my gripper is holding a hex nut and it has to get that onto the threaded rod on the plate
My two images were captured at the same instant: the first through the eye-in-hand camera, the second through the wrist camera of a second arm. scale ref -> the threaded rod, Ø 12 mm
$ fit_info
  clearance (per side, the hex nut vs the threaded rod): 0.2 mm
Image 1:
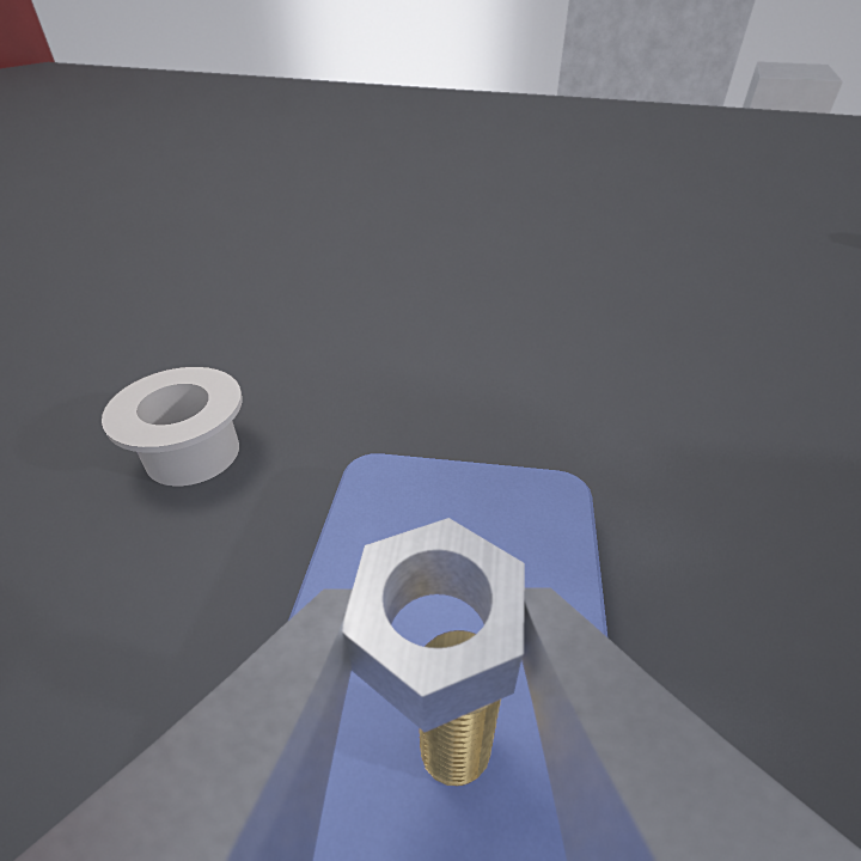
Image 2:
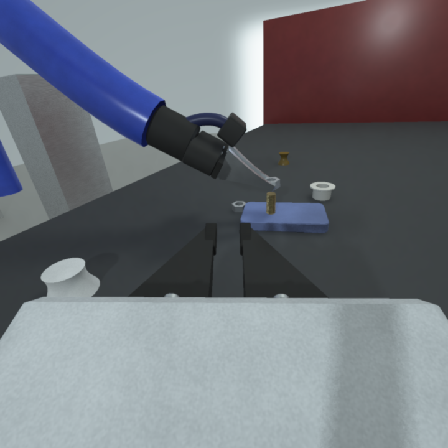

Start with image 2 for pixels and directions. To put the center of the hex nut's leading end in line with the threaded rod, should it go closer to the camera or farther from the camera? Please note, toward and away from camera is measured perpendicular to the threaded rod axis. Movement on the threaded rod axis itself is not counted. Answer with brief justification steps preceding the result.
Image 2: bottom at (271, 187), threaded rod at (271, 193)
Image 1: bottom at (437, 638), threaded rod at (460, 668)
Let g be the gap along the axis, d the offset away from image 2's camera, and s the offset to the right in image 2
s ≈ 0.1 mm
In image 2 it looks 7.7 mm out along the axis: 0.93 g + 0.37 d = 7.7
In image 1 it looks -3.1 mm across the axis (right is positive): -1.0 d - 0.01 s = -3.1
Solving: g = 7.0 mm, d = 3.1 mm
So: Closer
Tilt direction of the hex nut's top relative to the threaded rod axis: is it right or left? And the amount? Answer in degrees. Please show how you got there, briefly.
Bottom at (271, 187)
10 mm back along its center line: (271, 179)
If it were straight, that would be at (271, 179)
The difference has a component of 0.3 px left
At about 0.81 px/mm, that's 0.3 / 0.81 = 0.4 mm
Its top leans asin(0.4 / 10) = 2° that way, so its bottom points right
So: Left, 2°
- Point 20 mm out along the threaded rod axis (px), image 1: (466, 581)
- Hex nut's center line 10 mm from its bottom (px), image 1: (437, 596)
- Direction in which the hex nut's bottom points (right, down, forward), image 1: [0.02, 0.73, 0.69]
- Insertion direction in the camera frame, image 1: [0.01, 0.75, 0.66]
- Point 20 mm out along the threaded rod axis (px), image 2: (271, 178)
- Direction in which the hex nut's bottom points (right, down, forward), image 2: [0.11, 0.88, 0.46]
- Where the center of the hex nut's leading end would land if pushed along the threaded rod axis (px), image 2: (271, 192)
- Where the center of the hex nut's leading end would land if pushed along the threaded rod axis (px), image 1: (437, 665)
